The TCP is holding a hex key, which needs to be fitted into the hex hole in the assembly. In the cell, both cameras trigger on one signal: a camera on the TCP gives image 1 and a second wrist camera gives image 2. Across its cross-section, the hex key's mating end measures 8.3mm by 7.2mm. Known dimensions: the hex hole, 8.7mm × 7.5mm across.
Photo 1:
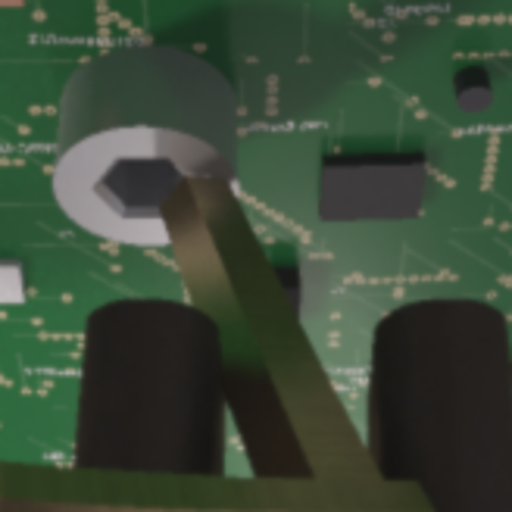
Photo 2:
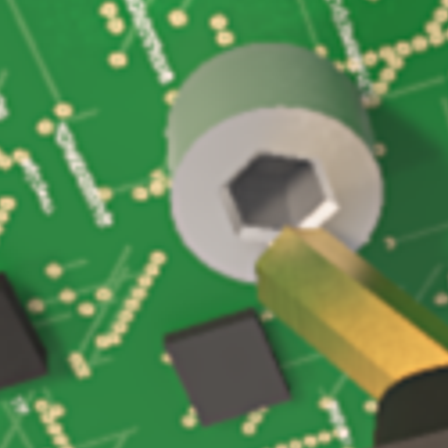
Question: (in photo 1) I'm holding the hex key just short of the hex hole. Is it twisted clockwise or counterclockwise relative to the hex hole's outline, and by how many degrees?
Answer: Clockwise, 11 degrees.
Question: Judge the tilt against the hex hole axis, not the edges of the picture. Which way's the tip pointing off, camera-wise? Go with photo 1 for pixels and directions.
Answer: Away from the camera.
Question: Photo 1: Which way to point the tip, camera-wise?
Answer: Toward the camera.
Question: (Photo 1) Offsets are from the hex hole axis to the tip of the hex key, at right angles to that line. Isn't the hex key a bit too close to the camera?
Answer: No
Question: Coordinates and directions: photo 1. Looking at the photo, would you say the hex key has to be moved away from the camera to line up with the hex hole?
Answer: No
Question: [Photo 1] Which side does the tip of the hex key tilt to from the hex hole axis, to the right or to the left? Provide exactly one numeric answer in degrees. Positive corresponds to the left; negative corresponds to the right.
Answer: +8
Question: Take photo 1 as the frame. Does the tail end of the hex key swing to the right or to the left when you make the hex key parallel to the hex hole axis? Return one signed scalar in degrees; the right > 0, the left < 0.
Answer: -8
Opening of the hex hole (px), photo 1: (145,188)
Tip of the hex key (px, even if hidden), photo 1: (200,210)
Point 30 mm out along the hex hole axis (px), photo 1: (137,455)
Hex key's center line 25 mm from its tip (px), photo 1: (245,316)
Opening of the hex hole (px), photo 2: (277,198)
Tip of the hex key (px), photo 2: (287,261)
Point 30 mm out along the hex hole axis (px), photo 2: (309,425)
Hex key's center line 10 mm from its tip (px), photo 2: (357,318)
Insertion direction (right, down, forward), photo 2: [-0.20, -0.60, 0.77]
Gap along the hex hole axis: 2 mm
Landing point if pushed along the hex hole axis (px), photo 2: (285,249)
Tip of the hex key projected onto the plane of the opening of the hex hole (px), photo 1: (200,195)
